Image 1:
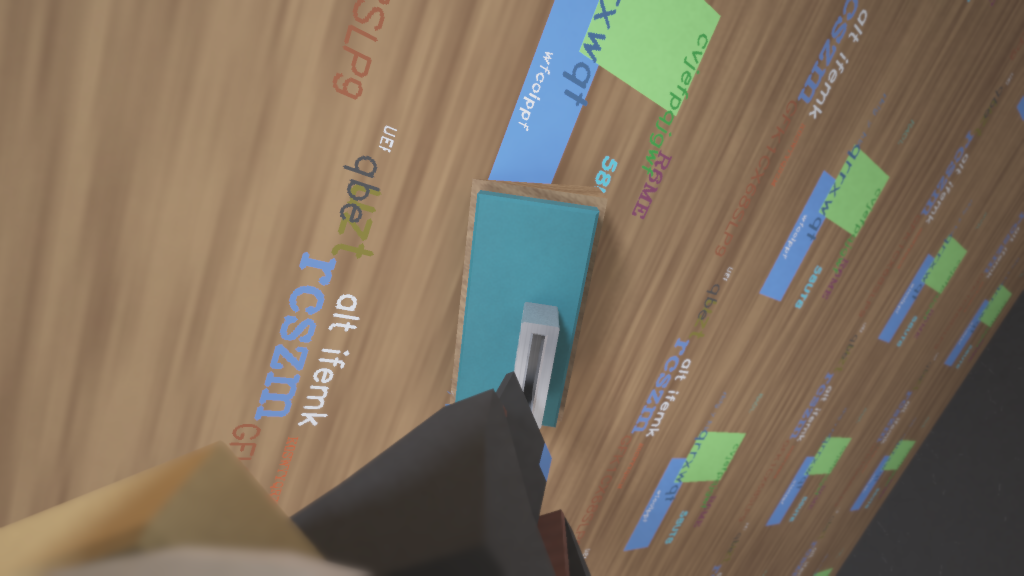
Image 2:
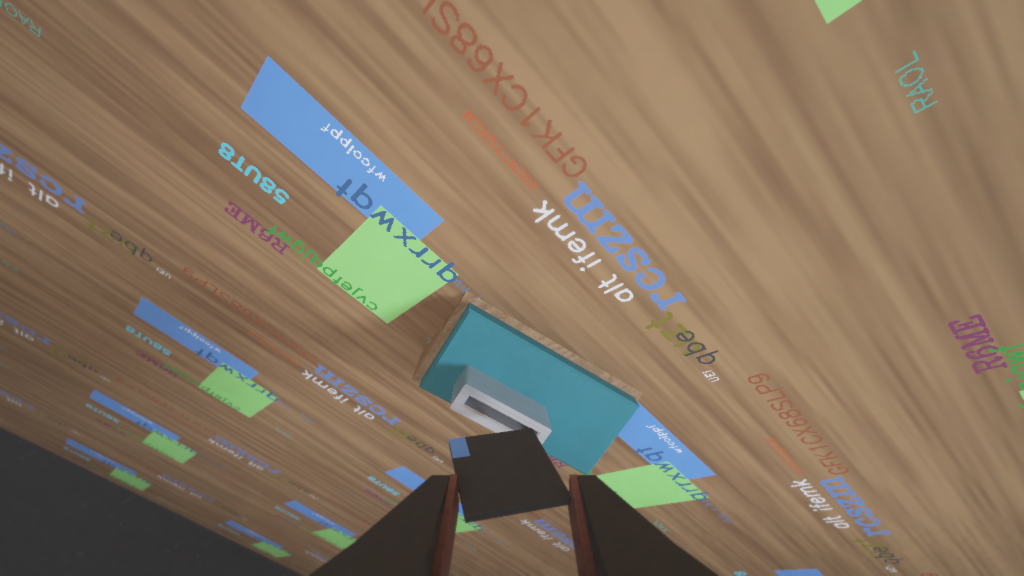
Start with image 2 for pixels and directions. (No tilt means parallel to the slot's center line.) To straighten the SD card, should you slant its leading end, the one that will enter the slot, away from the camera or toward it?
toward

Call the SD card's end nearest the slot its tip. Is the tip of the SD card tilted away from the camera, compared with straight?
Yes

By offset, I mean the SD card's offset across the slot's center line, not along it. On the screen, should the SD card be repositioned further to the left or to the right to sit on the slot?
It should be repositioned further to the right.

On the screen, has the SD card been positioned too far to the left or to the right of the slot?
It has been positioned too far to the left.

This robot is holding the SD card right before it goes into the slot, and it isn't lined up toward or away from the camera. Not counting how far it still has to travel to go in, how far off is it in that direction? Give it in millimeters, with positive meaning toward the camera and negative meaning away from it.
+1.8 mm

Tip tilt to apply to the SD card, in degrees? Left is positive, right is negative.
-11°

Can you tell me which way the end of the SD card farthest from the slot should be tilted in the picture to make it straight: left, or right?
Left

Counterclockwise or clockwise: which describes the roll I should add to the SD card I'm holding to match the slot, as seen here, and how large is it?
Clockwise, 32°.

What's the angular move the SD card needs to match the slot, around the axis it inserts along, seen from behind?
32 degrees clockwise

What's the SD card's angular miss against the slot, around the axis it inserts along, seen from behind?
32 degrees counterclockwise
